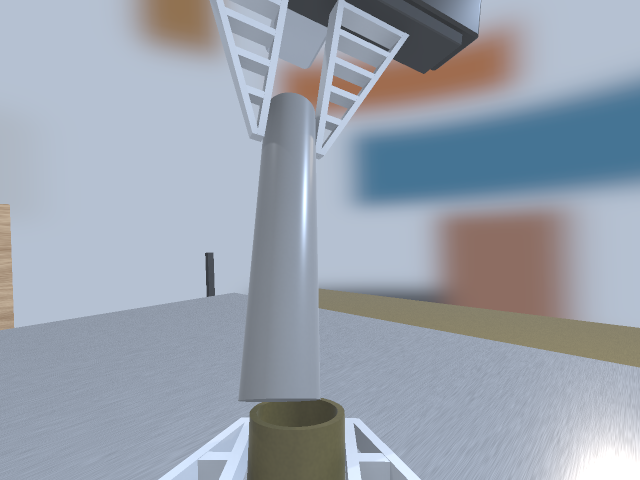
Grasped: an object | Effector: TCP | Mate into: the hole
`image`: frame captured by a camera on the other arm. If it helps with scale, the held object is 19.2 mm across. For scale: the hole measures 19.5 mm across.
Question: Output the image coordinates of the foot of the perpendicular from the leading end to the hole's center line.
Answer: (297, 396)
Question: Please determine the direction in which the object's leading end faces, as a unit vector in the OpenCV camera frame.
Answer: [0.02, 0.87, -0.48]
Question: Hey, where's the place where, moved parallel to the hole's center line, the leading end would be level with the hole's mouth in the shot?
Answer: (279, 415)
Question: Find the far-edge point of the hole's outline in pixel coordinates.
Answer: (296, 397)
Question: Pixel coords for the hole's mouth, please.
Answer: (297, 410)
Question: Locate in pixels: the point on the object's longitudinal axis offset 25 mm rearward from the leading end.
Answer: (283, 298)
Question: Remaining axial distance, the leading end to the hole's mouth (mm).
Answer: 3.2 mm
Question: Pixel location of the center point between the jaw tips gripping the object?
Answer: (287, 147)
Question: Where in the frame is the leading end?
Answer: (279, 400)
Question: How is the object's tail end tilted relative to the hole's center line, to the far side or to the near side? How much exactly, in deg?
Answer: 19° to the far side
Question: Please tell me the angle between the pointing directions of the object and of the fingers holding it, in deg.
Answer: 23
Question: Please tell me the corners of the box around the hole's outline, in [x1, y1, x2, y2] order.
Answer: [257, 397, 337, 426]
